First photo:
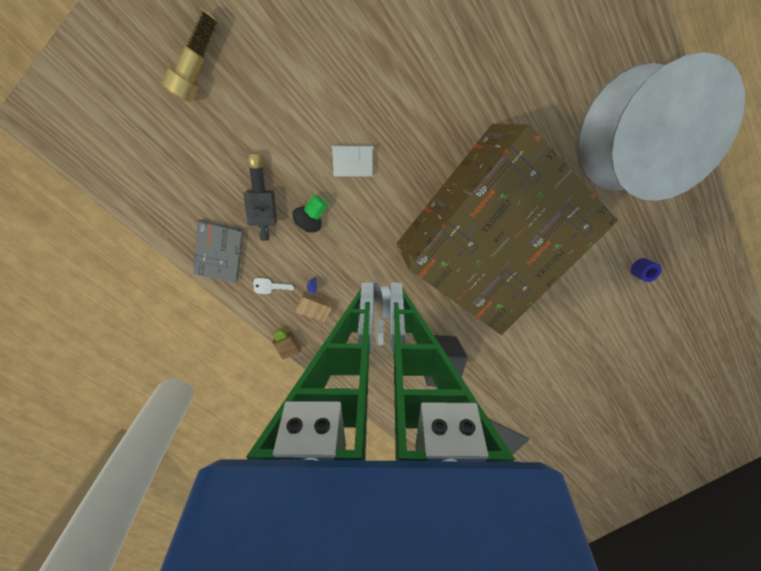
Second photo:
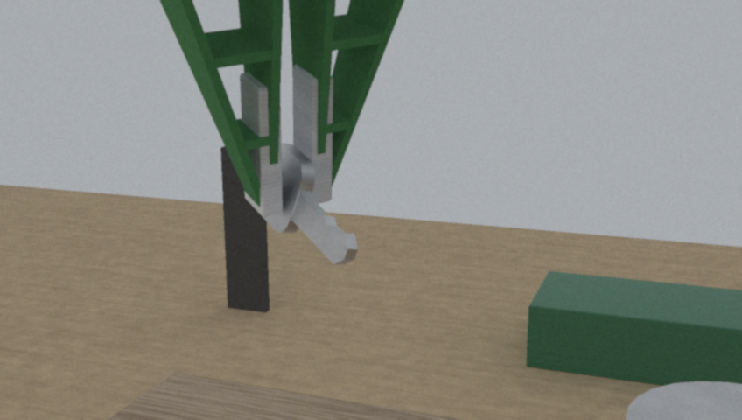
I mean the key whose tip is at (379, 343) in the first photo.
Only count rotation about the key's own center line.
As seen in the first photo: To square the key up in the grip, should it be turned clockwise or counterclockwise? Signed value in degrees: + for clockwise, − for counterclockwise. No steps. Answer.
18.6
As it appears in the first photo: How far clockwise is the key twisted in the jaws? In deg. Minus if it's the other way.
-18.6
